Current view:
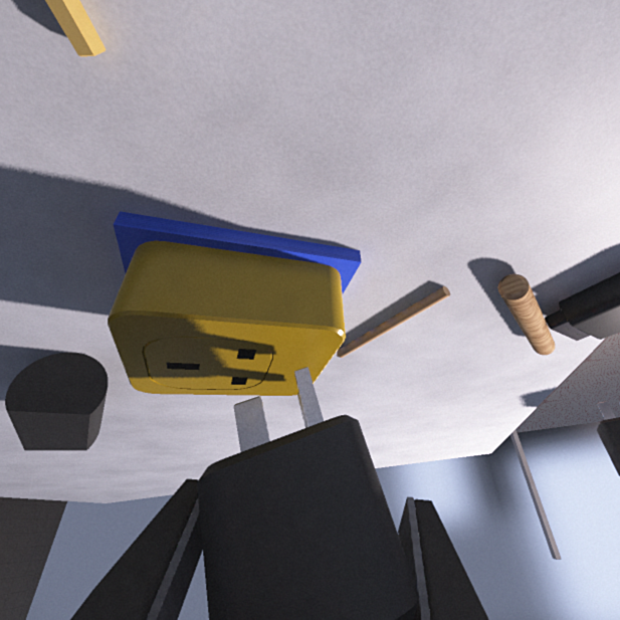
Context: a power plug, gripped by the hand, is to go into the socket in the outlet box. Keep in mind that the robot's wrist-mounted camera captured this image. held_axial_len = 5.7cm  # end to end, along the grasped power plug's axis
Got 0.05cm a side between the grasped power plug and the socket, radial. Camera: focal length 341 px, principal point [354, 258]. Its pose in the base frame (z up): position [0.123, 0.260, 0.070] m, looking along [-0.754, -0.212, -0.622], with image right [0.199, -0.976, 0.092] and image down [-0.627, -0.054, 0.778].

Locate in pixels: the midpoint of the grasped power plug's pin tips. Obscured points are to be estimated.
[272, 393]
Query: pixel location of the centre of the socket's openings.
[210, 367]
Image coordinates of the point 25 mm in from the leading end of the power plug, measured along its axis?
[292, 482]
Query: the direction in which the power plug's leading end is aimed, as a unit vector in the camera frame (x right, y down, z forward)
[-0.35, -0.77, 0.54]
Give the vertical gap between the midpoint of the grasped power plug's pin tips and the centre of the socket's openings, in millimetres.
7.2 mm
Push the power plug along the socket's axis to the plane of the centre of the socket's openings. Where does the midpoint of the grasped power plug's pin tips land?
[273, 370]
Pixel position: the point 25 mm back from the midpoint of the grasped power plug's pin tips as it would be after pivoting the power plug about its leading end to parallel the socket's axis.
[266, 489]
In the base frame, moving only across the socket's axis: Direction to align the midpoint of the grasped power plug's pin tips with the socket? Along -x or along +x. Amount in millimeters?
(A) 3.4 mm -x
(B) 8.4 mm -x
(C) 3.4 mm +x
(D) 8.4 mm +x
C
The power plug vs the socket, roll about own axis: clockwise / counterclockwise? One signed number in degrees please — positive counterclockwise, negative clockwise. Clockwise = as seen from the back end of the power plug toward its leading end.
15
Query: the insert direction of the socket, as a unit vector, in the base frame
[0.00, 0.00, -1.00]
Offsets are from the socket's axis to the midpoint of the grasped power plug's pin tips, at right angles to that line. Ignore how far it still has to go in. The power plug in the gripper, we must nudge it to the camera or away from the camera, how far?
To the camera, 1.7 mm.
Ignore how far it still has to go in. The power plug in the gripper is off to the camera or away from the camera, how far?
Away from the camera, 1.7 mm.
